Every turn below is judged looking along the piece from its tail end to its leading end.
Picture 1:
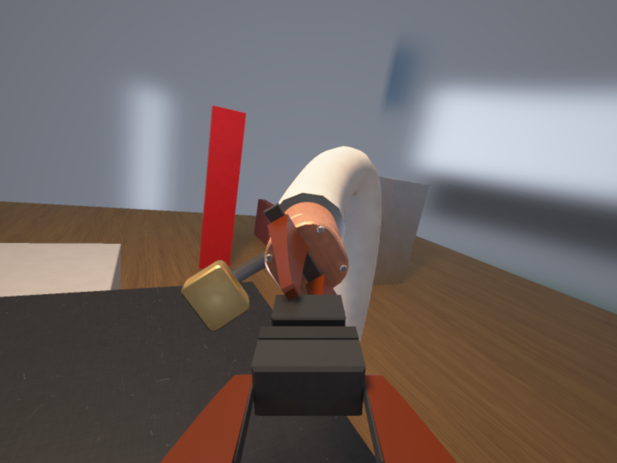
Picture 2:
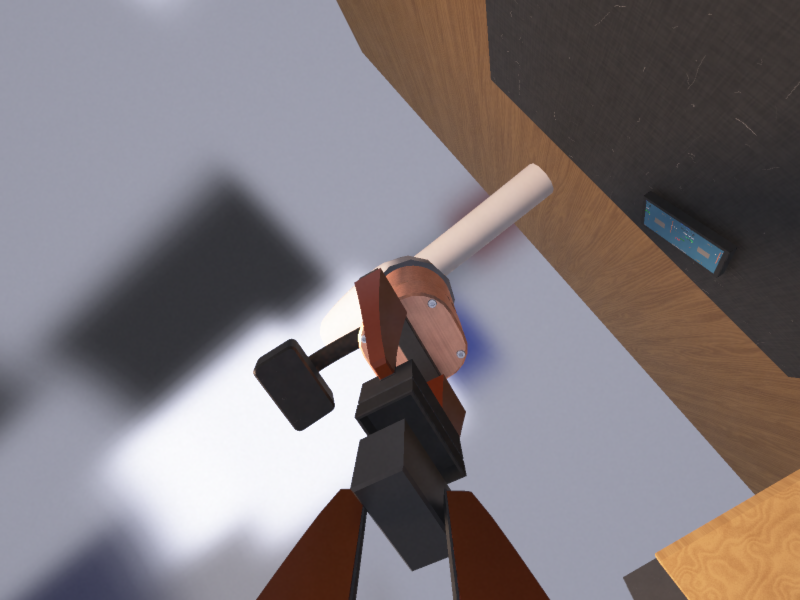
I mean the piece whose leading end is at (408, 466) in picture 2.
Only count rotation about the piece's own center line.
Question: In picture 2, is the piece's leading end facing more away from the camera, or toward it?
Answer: Away
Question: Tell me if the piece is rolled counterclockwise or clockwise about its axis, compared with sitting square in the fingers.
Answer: Counterclockwise
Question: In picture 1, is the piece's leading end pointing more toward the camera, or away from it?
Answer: Toward
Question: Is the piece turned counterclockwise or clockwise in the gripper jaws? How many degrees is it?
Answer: Counterclockwise, 30°
